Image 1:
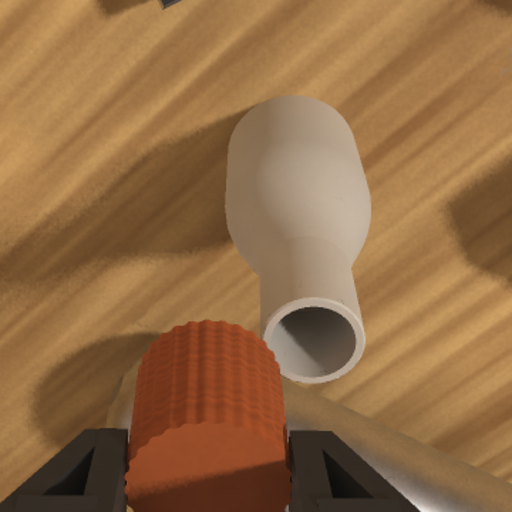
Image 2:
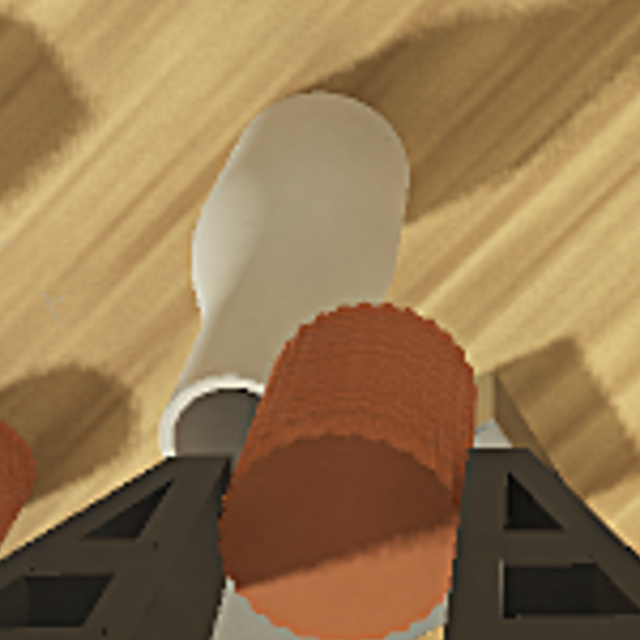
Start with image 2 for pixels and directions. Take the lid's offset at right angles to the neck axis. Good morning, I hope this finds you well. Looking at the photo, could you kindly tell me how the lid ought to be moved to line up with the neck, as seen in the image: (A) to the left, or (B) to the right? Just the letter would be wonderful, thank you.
A
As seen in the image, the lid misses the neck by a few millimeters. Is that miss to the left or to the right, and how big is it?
To the right, 10.9 mm
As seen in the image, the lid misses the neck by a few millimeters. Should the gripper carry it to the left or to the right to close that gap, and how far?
To the left, 10.9 mm
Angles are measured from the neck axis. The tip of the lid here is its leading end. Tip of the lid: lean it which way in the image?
Left
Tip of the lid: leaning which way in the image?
Right
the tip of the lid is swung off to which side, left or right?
right
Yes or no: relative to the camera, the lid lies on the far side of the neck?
No
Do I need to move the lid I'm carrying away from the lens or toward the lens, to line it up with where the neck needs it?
I need to move it away from the lens.
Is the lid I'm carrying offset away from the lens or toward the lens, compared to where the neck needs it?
It's offset toward the lens.
